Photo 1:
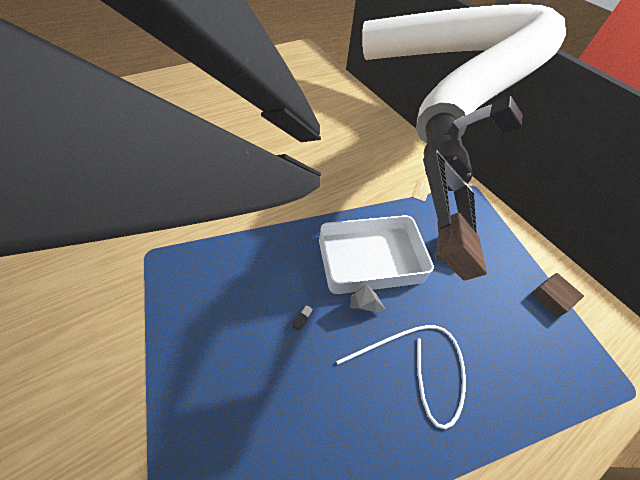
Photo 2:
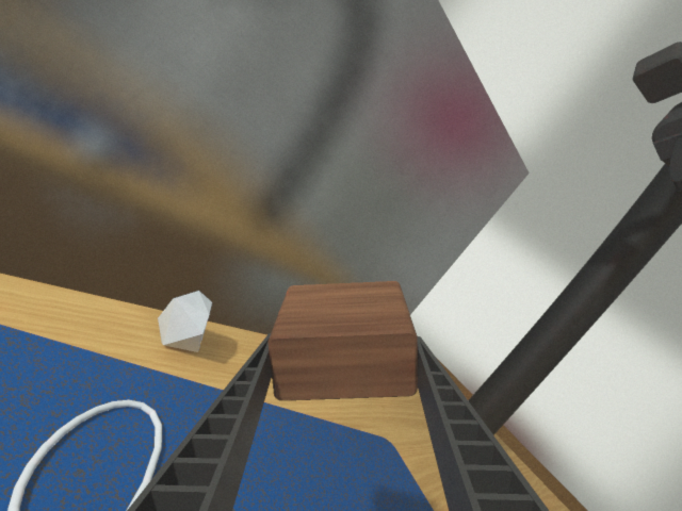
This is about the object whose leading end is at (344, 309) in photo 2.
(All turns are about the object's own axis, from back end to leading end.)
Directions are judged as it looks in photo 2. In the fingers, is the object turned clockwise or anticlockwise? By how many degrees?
anticlockwise, 4.0°
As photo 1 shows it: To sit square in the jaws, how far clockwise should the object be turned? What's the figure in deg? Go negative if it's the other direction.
-4.0
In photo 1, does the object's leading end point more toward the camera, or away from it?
toward
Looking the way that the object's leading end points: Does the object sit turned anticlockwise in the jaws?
yes
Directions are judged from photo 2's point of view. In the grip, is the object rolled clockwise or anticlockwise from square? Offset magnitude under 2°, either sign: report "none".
anticlockwise
